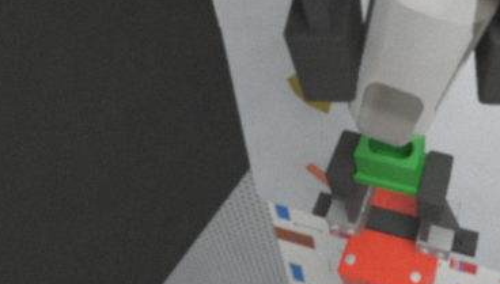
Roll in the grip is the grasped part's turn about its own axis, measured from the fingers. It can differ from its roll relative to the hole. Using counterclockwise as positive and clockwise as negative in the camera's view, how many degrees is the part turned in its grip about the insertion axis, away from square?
-15°
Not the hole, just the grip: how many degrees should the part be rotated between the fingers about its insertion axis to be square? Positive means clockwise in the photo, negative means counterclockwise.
-15°
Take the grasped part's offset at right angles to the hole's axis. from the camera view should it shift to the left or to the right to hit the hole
to the right
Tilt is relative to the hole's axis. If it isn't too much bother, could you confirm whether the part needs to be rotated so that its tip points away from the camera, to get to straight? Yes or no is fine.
No
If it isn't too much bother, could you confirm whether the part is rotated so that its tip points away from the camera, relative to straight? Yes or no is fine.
Yes
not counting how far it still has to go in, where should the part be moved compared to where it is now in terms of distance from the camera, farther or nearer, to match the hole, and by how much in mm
farther, 18.6 mm
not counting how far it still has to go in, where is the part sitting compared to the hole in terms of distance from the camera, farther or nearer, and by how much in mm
nearer, 18.6 mm
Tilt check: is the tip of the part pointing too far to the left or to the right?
left
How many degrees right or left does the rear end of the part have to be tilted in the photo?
12° left.
